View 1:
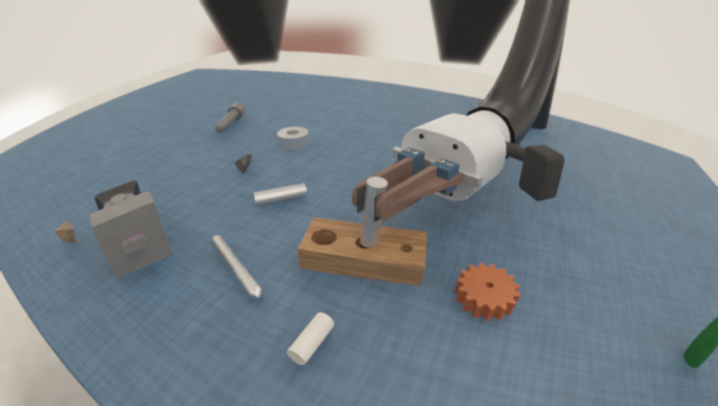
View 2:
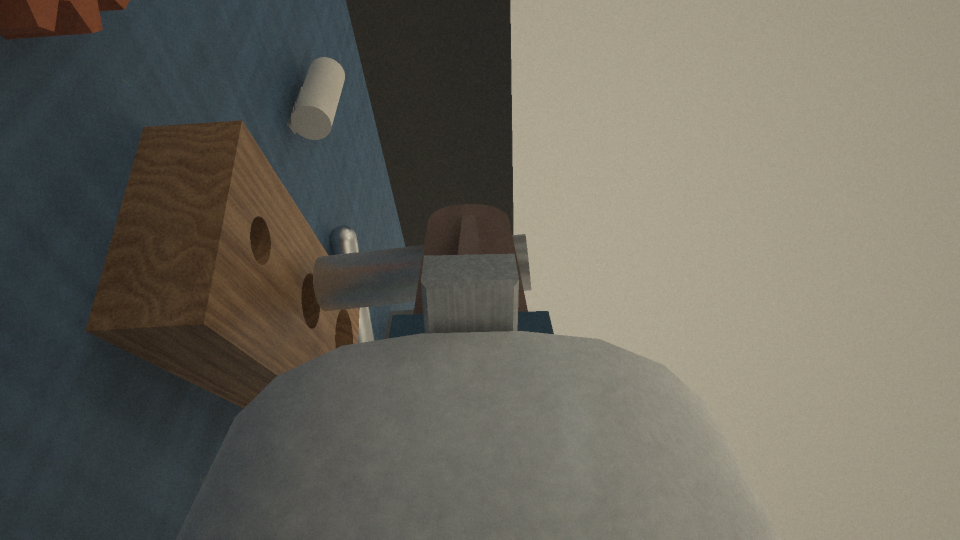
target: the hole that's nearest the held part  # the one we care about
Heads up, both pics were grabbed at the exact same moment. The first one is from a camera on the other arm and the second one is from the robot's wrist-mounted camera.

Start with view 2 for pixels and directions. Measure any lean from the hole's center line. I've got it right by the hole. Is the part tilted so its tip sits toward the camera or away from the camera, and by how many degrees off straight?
Tip away from the camera, 3.0°
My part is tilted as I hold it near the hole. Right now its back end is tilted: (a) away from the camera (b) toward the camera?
b
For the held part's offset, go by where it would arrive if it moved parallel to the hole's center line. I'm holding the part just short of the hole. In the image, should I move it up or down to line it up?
down
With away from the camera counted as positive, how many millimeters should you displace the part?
2.5 mm
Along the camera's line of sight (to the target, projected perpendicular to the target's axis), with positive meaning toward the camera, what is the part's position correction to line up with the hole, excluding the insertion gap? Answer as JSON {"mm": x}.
{"mm": -2.5}
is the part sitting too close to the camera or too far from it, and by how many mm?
too close to the camera, 2.5 mm
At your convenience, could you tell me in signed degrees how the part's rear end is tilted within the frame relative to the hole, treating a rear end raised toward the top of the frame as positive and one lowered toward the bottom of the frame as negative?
+2.5°
